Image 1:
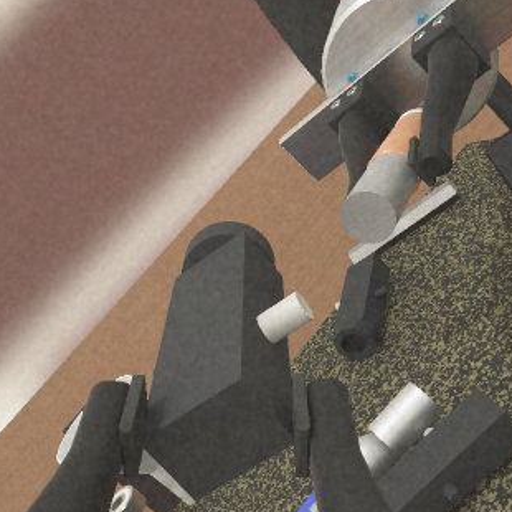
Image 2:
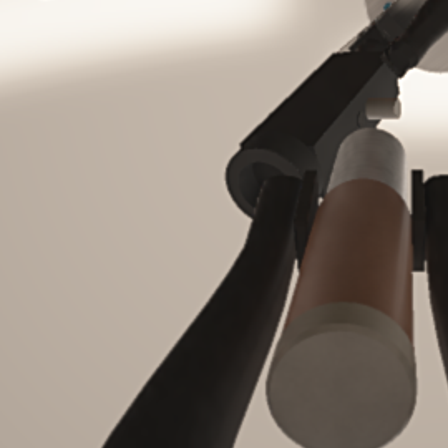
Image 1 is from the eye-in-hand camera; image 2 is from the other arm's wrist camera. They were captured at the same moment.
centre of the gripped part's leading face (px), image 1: (229, 262)
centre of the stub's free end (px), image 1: (367, 218)
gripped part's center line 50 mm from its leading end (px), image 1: (222, 371)
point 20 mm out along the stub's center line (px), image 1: (347, 250)
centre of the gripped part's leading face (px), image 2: (266, 189)
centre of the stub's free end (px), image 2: (371, 161)
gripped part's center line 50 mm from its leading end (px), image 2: (342, 101)
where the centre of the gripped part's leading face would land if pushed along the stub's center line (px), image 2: (247, 226)
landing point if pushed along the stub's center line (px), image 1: (260, 228)

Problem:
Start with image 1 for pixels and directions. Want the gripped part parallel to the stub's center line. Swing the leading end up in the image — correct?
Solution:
yes

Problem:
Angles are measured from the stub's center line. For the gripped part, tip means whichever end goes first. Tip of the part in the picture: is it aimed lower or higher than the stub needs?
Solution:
lower

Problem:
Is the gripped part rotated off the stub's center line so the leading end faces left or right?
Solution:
left

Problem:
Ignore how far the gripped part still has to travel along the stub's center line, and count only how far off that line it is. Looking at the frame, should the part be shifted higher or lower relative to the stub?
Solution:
Higher

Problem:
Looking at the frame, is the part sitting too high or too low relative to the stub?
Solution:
Too low

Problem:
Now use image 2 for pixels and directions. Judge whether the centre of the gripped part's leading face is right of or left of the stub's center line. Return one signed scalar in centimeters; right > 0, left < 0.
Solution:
-2.08

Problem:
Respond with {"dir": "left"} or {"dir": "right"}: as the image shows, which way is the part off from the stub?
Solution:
{"dir": "left"}
